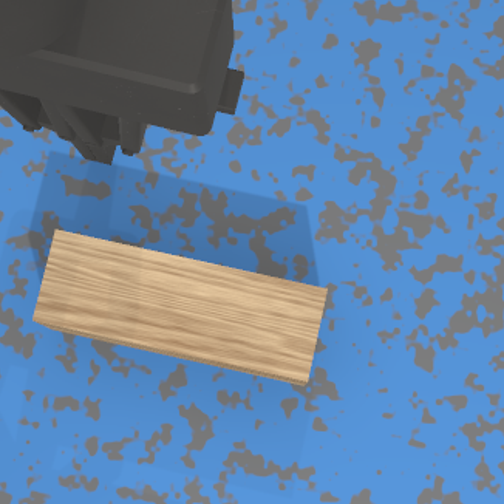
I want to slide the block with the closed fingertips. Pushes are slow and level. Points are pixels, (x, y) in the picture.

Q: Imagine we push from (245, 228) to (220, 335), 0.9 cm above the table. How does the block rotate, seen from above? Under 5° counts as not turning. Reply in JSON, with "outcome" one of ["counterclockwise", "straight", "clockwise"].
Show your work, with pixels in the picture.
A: In the picture, it goes mostly down.
The center of mass is at (183, 310).
The push's line passes right of the center of mass.
Pushing down, right of the center of mass, turns it clockwise.
Answer: {"outcome": "clockwise"}
